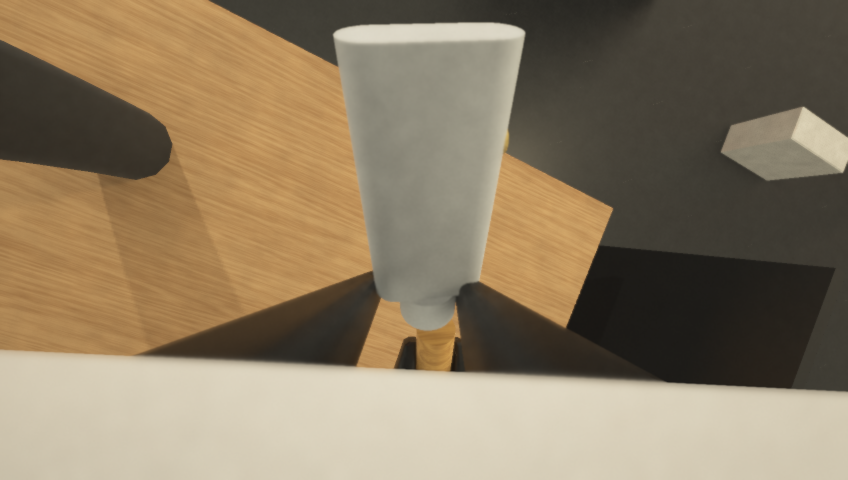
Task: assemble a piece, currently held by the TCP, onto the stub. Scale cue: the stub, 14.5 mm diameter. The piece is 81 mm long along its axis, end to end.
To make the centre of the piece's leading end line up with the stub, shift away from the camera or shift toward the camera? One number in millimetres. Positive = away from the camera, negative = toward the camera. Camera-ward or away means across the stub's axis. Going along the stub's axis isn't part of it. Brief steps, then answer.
Leading end at (427, 306), stub at (436, 328)
Gap along the axis ≈ 12.8 mm
Pushed straight on, it lands at (426, 328)
Its miss has a component of 1.0 px toward the camera
Scale that way ≈ 2.29 px/mm
Offset = 1.0 / 2.29 = 0.4 mm
=> 0.4

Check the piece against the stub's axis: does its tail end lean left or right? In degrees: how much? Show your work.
Leading end at (427, 306)
50 mm back along its center line: (428, 185)
If it were straight, that would be at (433, 176)
The difference has a component of 3.3 px left
At about 4.12 px/mm, that's 3.3 / 4.12 = 0.8 mm
Its tail end leans asin(0.8 / 50) = 1° that way, so its leading end points right
=> Left, 1 degree

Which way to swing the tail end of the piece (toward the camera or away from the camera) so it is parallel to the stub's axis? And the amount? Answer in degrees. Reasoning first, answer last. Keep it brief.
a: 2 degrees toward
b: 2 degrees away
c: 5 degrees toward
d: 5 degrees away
Leading end at (427, 306)
50 mm back along its center line: (428, 185)
If it were straight, that would be at (433, 176)
The difference has a component of 8.3 px toward the camera
At about 2.03 px/mm, that's 8.3 / 2.03 = 4.1 mm
Its tail end leans asin(4.1 / 50) = 5° that way, so its leading end points away from the camera
=> d

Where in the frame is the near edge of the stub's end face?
(435, 345)

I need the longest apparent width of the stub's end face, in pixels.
39 px

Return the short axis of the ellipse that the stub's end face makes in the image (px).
33 px

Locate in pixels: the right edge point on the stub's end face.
(455, 329)

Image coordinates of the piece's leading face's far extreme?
(429, 285)

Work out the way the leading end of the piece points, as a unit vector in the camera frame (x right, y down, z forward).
[-0.01, 0.72, 0.69]

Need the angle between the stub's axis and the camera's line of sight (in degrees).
36 degrees

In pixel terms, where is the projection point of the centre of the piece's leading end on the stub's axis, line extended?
(437, 306)
